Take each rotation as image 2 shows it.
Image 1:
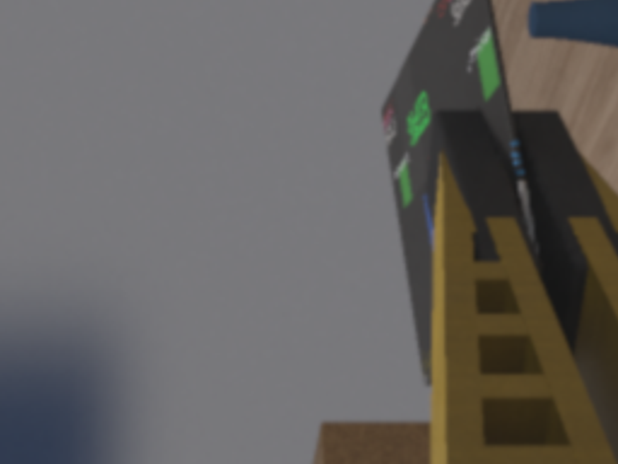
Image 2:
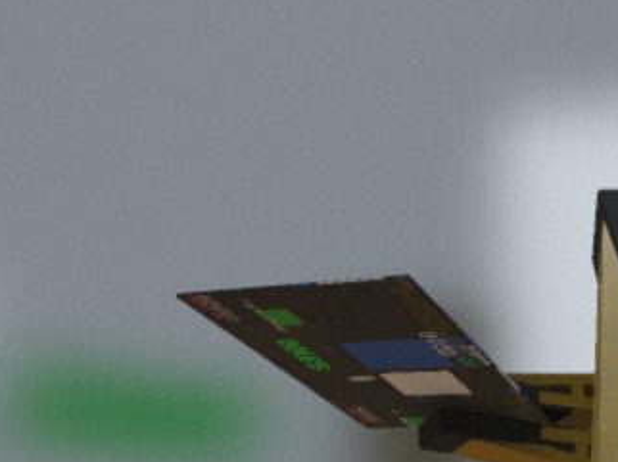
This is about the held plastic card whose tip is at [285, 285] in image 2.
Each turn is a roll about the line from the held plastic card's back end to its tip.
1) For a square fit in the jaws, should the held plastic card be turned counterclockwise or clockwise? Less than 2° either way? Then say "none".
counterclockwise
